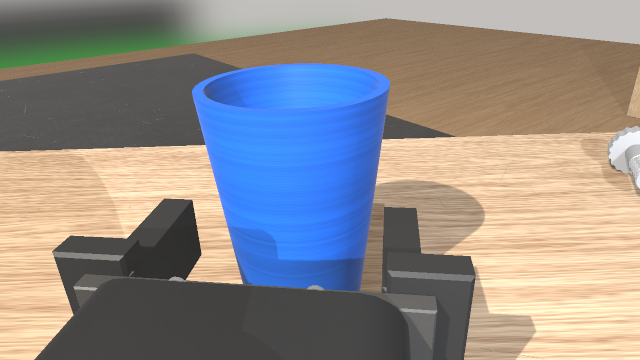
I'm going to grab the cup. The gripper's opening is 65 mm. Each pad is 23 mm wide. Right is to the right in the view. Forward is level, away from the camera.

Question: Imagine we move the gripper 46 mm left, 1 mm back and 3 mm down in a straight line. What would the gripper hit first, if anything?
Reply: The cup
